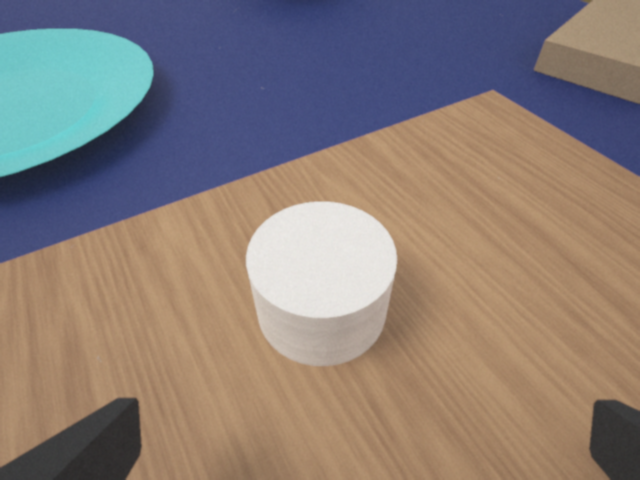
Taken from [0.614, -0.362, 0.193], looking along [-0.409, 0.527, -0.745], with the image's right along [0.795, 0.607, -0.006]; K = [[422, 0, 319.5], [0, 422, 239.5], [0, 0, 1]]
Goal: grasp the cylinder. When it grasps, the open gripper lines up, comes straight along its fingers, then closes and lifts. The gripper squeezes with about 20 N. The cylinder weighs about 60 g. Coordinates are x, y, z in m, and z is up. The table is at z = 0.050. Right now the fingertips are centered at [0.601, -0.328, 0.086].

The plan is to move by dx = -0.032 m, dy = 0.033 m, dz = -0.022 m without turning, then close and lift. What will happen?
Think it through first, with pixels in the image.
Open fingertips: [181, 312] and [490, 313]
Their height above the table: 0.014 m
Way in: clear.
The fingers overlap it by 0.022 m from their tips.
Width at the pads: 0.046 m
Once gripped, the pads press on it about 20° from head-on.
Weight: about 60 g
Center of mass: [321, 281]
The pads can hold that.
Answer: It's held firmly, and lifts cleanly.

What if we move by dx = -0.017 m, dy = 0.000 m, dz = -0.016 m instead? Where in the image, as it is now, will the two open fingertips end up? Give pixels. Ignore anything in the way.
[120, 404] and [501, 406]

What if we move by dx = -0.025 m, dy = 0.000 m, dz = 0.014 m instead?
[57, 339] and [509, 341]

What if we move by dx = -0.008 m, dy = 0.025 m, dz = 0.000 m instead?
[197, 333] and [585, 334]

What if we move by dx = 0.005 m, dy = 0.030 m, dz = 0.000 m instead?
[239, 346] and [638, 347]

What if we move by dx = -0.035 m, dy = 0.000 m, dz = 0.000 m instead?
[62, 345] and [457, 346]

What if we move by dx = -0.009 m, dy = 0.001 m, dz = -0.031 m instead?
[159, 437] and [515, 438]

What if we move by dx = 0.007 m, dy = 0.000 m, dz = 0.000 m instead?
[159, 442] and [623, 445]
